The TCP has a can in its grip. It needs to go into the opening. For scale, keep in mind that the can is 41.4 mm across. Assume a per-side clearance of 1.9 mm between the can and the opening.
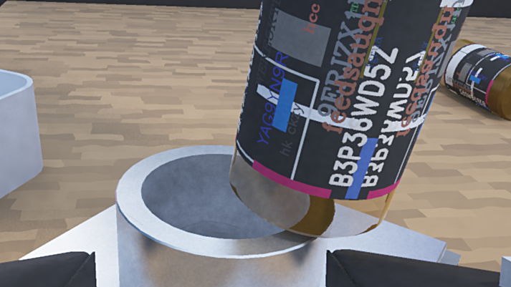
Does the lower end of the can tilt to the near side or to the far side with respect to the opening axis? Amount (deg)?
1.8° to the far side

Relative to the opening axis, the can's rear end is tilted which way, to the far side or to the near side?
near side

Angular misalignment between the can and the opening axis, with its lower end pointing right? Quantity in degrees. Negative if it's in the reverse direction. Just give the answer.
-5.5

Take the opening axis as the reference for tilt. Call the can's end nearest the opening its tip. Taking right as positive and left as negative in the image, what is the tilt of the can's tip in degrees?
-5.5°

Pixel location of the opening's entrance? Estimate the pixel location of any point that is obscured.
x=225, y=190

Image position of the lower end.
x=305, y=194

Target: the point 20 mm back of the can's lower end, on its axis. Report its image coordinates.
x=325, y=125

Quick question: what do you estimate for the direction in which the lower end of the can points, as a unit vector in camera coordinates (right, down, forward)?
[-0.15, 0.83, 0.53]

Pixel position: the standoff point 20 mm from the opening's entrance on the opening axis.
x=231, y=121

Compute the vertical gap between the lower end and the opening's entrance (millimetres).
2

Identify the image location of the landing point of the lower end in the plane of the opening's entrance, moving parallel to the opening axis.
x=304, y=200

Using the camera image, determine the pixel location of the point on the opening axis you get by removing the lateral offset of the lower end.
x=226, y=183
